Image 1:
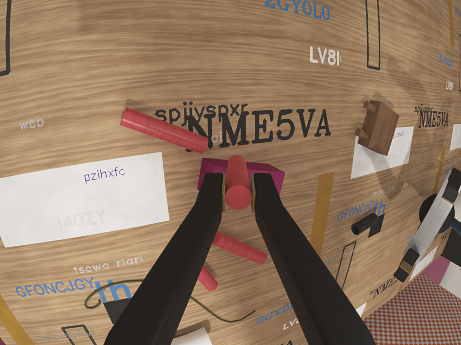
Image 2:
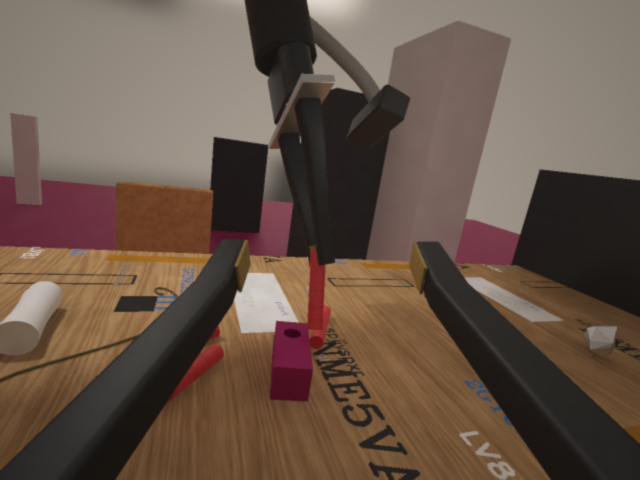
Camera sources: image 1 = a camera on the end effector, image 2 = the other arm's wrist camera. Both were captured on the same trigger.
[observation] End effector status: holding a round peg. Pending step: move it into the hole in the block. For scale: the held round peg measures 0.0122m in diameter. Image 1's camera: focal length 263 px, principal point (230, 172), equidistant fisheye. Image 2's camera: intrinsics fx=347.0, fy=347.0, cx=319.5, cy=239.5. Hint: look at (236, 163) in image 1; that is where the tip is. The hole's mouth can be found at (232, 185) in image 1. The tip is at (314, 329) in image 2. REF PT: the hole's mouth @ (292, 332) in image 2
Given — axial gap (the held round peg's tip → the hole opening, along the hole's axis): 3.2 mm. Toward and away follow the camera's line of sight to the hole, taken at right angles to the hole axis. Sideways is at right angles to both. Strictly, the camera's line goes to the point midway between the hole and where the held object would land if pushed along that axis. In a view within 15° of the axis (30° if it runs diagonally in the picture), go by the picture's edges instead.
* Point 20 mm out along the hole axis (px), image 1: (246, 196)
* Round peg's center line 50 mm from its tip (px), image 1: (237, 189)
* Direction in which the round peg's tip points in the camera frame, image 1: [0.01, -0.29, 0.96]
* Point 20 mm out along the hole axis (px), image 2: (295, 308)
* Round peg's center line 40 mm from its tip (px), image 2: (317, 276)
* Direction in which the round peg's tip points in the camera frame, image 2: [-0.04, 0.98, -0.17]
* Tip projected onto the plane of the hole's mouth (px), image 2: (314, 333)
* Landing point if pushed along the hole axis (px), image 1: (234, 162)
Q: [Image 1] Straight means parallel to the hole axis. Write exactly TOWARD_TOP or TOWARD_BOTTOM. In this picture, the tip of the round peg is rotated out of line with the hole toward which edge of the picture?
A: TOWARD_TOP
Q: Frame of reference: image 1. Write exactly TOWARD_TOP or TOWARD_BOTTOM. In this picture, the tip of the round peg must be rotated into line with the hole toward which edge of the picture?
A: TOWARD_BOTTOM
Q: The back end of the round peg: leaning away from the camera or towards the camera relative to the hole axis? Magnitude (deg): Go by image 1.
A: Towards, 20.8°
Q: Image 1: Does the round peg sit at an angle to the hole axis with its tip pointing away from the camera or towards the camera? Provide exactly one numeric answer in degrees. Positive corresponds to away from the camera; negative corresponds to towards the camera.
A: 20.8
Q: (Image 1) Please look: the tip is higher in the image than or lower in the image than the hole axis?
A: Higher
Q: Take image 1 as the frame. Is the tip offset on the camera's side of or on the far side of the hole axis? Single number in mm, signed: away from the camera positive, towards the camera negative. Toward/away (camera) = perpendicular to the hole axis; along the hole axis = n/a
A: -9.9
